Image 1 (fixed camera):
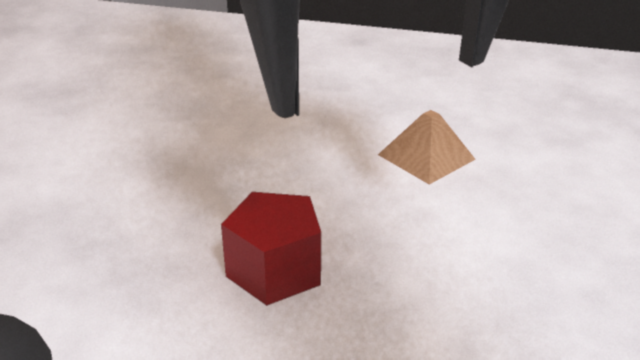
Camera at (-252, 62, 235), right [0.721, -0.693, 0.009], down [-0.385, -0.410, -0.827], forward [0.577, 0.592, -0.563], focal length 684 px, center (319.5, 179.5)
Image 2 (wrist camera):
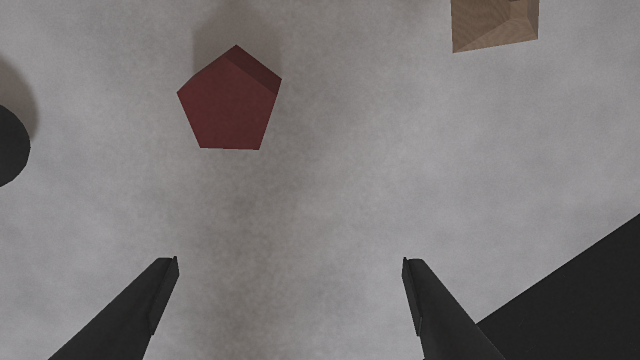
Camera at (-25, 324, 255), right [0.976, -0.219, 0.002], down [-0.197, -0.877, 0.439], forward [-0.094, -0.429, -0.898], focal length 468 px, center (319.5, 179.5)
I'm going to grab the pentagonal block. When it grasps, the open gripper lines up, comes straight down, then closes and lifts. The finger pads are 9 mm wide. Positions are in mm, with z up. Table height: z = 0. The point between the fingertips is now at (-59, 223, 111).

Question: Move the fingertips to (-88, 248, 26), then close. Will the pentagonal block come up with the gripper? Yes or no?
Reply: Yes

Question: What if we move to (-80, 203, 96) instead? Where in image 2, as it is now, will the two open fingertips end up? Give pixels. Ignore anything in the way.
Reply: (158, 288) and (355, 289)

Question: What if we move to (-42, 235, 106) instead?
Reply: (214, 221) and (441, 222)
